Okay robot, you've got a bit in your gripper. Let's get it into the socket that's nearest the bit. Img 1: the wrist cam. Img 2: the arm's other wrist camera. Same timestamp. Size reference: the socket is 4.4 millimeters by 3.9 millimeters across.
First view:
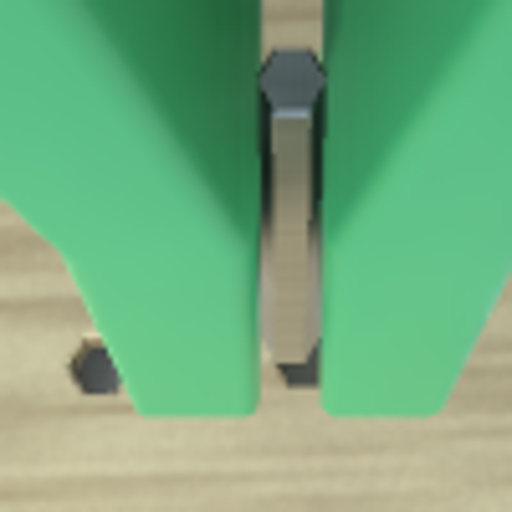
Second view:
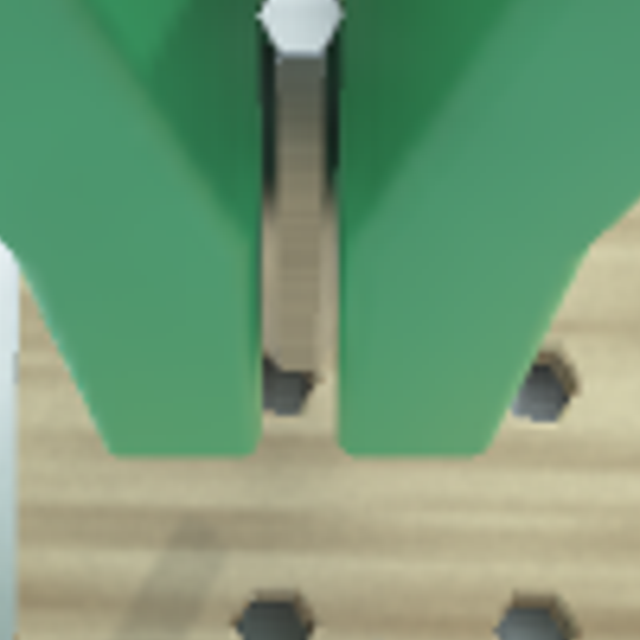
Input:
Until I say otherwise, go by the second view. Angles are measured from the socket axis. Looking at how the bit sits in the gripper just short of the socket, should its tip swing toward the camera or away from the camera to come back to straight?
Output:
Its tip should swing 1.9° toward the camera.
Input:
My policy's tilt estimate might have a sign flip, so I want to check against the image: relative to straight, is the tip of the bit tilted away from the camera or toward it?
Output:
The tip is tilted away from the camera.
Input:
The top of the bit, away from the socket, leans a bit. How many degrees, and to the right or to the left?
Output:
5.6° to the left
